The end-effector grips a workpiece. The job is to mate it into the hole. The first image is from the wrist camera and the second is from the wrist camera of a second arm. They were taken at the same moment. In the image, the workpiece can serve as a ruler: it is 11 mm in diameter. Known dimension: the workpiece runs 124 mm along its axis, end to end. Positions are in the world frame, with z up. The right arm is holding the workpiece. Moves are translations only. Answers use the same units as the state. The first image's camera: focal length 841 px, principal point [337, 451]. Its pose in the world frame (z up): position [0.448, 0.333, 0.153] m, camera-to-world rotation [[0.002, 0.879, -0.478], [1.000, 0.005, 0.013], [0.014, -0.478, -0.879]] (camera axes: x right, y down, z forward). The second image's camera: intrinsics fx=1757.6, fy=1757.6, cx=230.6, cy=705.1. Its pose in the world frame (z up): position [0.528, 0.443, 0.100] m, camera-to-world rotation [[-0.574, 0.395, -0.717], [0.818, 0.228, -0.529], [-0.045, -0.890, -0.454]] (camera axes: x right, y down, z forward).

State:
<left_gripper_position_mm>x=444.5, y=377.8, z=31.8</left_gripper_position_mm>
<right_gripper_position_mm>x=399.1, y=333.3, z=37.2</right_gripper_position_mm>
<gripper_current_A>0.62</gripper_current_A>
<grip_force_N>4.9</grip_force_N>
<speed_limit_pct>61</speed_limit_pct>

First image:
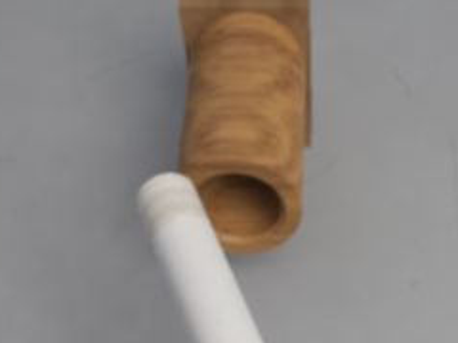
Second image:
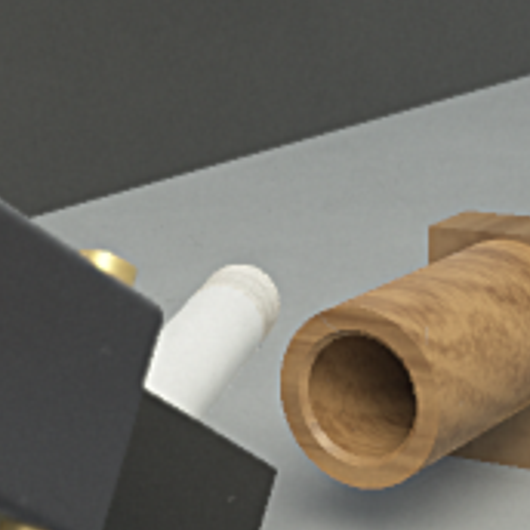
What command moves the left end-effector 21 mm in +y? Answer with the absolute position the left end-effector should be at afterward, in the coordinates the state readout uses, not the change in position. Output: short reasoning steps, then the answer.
Now at x=444.5, y=377.8, z=31.8
Move by x=0.0, y=21.0, z=0.0
x: 444.5 + 0.0 = 444.5
y: 377.8 + 21.0 = 398.8
z: 31.8 + 0.0 = 31.8
Answer: x=444.5, y=398.8, z=31.8
